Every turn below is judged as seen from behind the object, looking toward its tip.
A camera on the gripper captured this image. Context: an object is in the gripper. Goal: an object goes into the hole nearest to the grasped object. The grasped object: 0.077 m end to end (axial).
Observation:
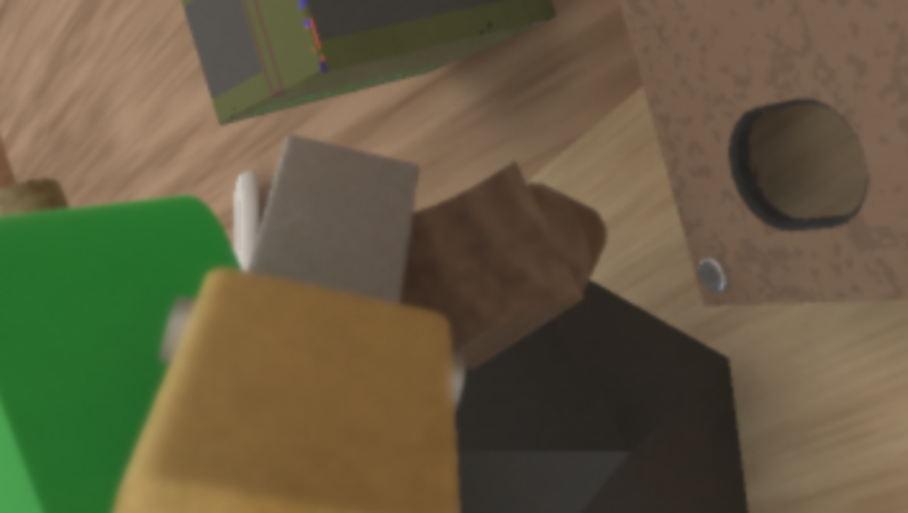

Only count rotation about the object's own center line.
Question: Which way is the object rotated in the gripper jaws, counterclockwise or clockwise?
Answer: Clockwise
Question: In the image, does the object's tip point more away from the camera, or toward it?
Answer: Away
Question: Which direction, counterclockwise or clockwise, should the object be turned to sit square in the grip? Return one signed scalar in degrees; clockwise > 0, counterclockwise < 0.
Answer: -22
